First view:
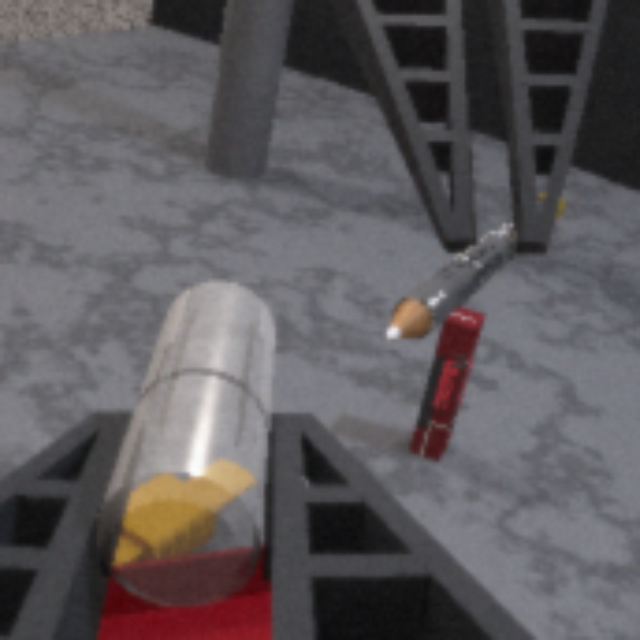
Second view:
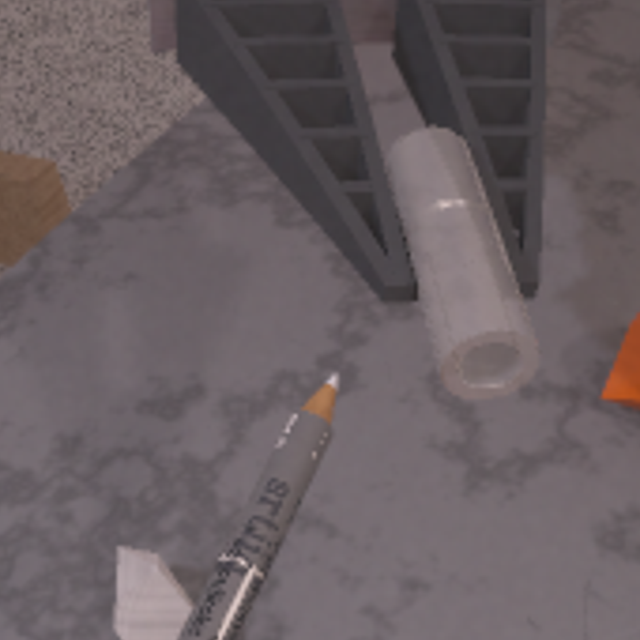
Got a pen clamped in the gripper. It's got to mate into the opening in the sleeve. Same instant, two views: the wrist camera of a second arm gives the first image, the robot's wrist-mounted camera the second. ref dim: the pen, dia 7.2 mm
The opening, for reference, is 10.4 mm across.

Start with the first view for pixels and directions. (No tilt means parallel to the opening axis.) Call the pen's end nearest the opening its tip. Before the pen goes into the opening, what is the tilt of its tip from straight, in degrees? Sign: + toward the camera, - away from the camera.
+4°
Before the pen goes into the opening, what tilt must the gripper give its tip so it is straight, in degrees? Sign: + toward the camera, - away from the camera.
-4°
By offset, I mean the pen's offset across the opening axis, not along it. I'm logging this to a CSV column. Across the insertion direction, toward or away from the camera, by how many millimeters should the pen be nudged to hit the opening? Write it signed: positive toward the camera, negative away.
1
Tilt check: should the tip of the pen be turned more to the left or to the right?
right
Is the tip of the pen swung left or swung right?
It's swung left.
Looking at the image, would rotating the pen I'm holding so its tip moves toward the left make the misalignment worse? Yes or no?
Yes
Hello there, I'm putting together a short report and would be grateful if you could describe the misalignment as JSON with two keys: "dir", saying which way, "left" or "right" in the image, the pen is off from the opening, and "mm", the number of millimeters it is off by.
{"dir": "right", "mm": 25}
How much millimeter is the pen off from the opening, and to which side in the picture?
25 mm to the right
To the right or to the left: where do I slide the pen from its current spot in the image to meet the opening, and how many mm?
To the left, 25 mm
